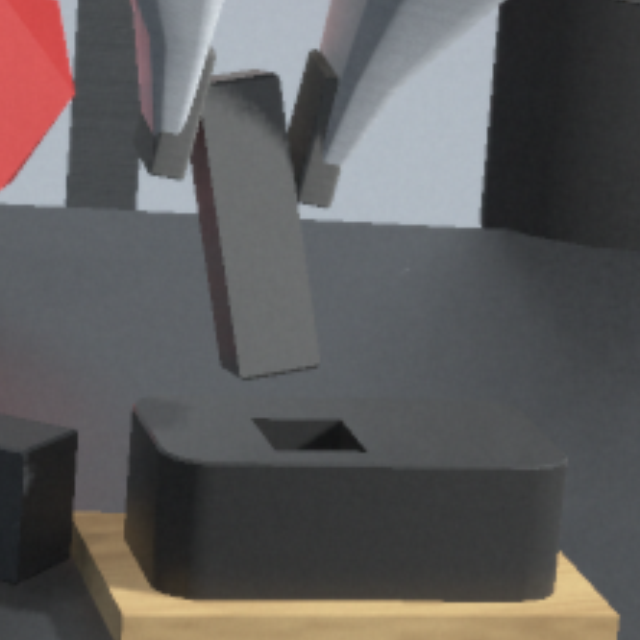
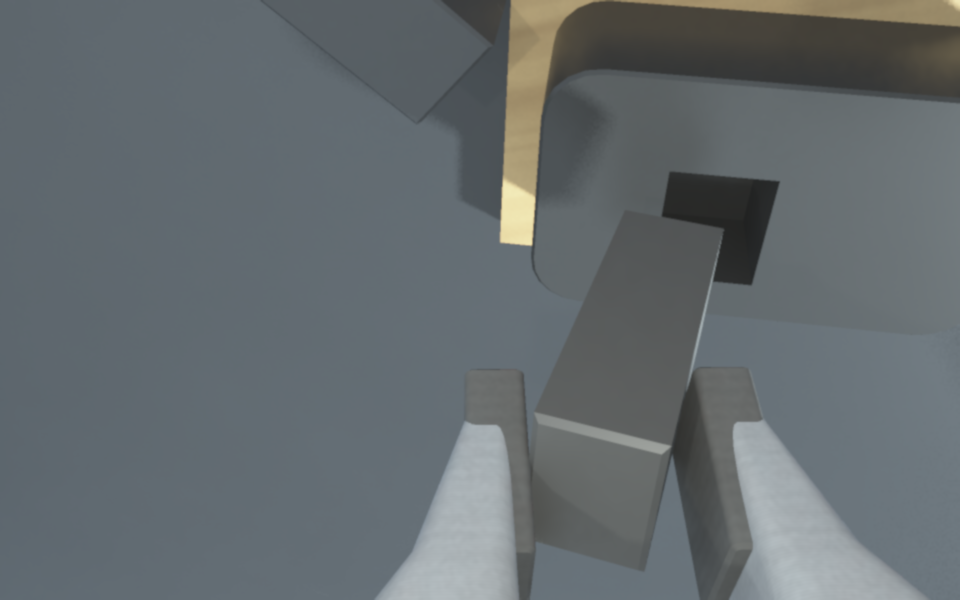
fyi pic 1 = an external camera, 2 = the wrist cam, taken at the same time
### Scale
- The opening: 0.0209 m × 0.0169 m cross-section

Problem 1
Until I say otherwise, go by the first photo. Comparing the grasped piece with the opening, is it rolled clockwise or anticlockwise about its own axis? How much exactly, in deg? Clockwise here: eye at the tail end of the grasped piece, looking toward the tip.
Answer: 0°
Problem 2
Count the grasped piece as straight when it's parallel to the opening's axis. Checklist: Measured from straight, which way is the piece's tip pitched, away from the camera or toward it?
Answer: The tip is pitched 6° toward the camera.
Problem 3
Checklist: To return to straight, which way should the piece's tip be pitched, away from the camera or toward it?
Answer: The tip should be pitched 6° away from the camera.
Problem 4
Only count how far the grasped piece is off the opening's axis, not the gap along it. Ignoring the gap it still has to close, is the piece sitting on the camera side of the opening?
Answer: Yes
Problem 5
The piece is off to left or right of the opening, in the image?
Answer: Left
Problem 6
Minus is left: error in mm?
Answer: -7.7 mm
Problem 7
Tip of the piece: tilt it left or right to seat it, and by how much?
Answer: Left by 13°
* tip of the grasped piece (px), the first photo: (270, 369)
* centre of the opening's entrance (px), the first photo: (308, 435)
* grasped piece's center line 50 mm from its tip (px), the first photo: (230, 90)
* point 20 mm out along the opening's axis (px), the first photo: (317, 327)
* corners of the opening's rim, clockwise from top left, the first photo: (250, 418), (341, 419), (367, 452), (274, 450)
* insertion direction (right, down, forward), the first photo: [-0.08, 0.96, 0.26]
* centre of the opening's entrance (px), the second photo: (712, 230)
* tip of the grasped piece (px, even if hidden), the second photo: (664, 271)
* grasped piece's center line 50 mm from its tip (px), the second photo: (594, 483)
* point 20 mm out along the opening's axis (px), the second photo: (719, 311)
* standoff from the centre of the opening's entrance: 12.0 mm
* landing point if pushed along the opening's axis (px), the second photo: (663, 225)
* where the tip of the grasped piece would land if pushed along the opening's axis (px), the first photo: (265, 434)
